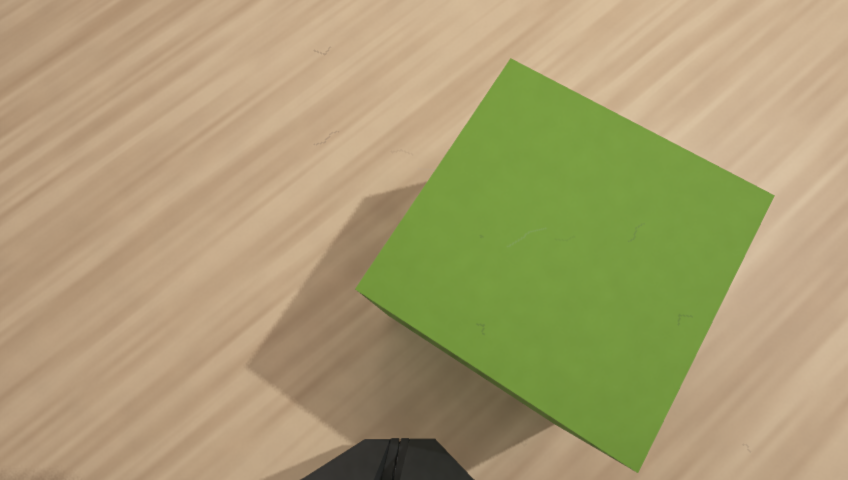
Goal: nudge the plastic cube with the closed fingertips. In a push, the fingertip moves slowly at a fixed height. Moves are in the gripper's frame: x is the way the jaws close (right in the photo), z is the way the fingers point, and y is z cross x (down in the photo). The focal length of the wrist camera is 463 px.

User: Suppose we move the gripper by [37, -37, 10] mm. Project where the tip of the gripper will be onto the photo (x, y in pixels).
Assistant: [540, 294]

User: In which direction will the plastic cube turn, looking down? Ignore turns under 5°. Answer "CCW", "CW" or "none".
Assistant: CCW
